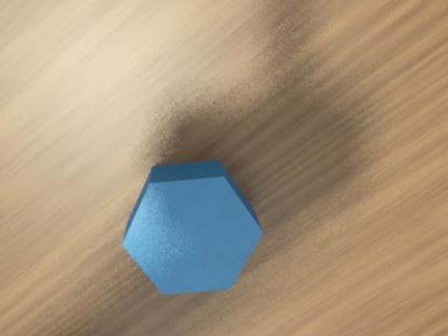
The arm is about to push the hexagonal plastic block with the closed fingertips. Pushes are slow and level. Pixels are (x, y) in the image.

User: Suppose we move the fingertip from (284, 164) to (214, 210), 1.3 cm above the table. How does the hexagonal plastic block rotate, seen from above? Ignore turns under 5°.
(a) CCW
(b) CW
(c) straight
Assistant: c
